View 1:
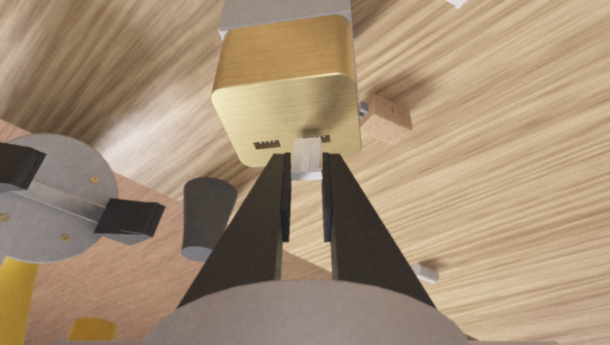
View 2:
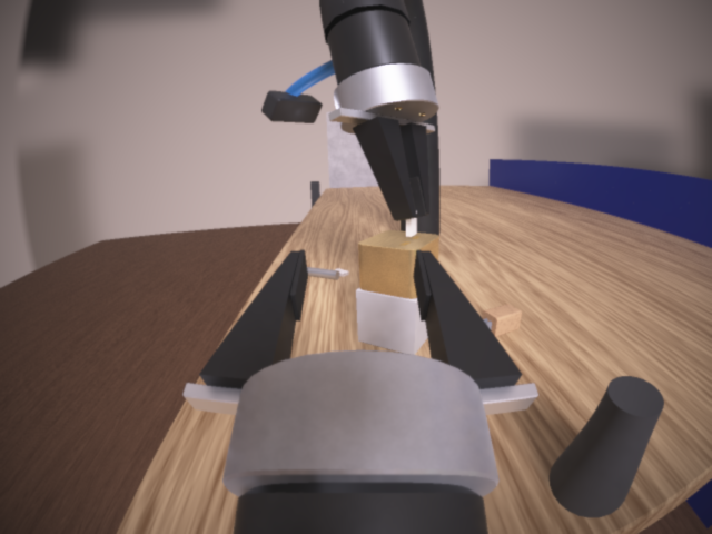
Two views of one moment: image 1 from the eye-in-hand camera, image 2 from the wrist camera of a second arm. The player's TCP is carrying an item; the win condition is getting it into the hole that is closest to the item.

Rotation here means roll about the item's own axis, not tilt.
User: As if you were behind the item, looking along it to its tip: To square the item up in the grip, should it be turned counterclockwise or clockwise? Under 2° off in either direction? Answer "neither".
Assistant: clockwise
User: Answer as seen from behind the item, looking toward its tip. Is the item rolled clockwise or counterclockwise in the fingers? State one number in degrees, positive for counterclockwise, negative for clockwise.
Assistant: 9
